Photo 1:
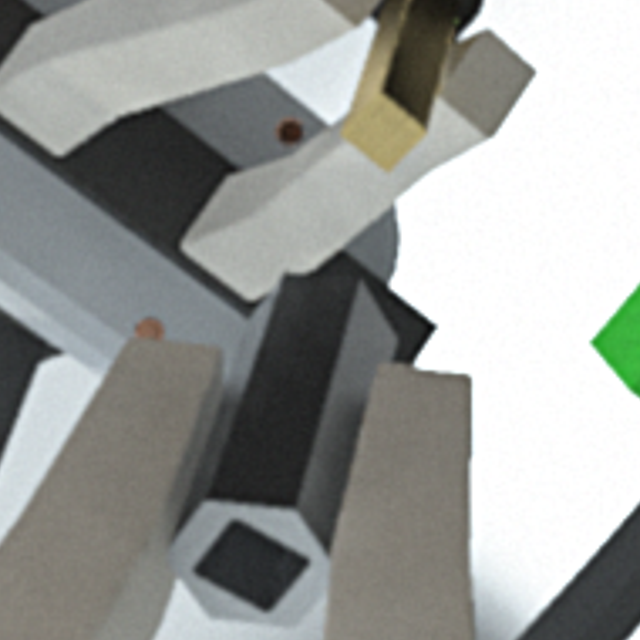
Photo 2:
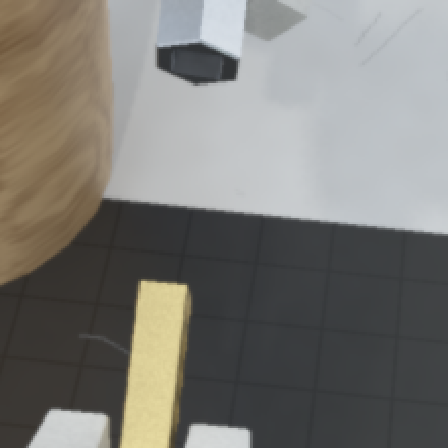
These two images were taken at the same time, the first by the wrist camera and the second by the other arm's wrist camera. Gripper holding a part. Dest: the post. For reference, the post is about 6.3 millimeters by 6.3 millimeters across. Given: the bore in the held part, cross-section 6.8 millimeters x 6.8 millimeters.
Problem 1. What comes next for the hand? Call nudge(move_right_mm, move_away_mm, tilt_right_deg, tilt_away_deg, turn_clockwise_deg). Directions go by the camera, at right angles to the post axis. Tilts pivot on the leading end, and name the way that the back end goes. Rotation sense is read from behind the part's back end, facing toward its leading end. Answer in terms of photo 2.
nudge(-0.6, 2.8, 0, 0, 8)
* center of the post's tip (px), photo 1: [383, 133]
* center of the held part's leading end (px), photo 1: [322, 329]
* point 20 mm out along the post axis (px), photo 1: [352, 237]
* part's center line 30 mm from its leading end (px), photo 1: [254, 554]
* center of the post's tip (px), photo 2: [166, 290]
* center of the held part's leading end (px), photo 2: [197, 64]
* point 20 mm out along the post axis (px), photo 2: [182, 148]
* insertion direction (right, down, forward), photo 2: [-0.10, 0.99, -0.13]
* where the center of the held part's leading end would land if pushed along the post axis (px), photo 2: [171, 285]
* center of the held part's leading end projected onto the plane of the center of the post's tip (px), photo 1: [374, 157]
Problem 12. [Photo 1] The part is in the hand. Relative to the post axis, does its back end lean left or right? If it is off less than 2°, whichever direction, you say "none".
none
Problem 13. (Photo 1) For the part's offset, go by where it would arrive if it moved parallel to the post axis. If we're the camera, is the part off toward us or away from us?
away from us
